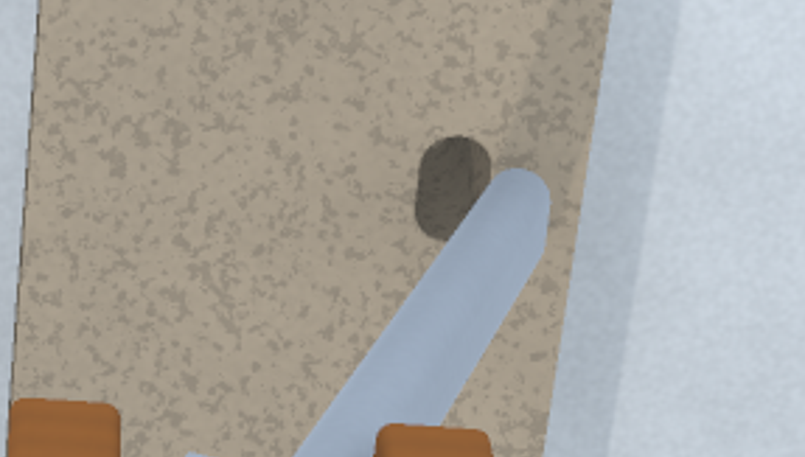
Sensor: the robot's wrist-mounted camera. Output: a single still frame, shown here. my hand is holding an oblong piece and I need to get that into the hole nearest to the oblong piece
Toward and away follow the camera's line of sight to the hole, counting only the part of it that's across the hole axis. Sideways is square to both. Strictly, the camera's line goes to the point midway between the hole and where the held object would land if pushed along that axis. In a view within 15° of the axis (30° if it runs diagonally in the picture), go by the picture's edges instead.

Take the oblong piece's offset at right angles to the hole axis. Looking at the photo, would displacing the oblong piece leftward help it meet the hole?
Yes
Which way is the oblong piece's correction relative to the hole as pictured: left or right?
Left
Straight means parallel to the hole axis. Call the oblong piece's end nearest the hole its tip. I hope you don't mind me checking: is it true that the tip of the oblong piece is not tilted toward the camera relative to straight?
Yes
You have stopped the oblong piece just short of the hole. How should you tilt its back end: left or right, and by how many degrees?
Right, 17°
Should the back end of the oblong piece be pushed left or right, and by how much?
Right, 17°
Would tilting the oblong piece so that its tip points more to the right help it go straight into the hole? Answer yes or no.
no
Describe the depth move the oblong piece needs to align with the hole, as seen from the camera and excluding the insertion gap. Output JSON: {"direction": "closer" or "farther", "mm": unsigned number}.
{"direction": "closer", "mm": 3.1}
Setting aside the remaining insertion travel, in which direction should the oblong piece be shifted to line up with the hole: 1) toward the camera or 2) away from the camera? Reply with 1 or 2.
1
